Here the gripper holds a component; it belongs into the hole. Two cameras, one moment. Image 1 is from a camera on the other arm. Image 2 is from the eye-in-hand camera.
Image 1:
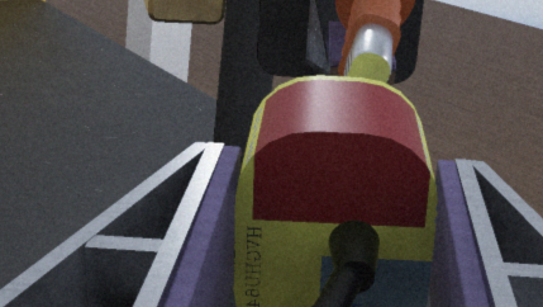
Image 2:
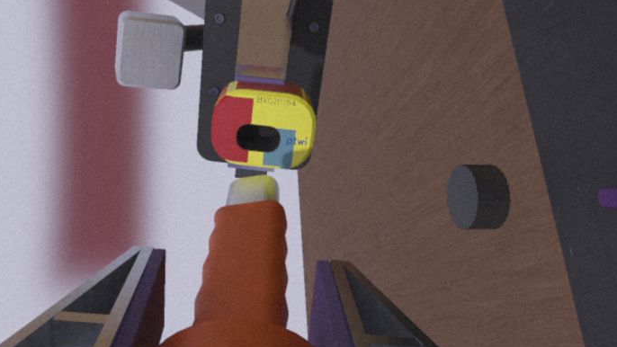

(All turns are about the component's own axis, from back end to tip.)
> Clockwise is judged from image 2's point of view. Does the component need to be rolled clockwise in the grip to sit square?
Yes

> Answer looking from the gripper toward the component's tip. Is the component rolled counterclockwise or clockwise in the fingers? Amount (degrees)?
14.3 degrees counterclockwise

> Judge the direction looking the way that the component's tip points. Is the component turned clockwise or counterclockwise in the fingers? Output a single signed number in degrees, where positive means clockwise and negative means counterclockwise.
-14.3

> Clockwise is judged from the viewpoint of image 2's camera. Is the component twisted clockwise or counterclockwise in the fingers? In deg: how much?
14.3 degrees counterclockwise
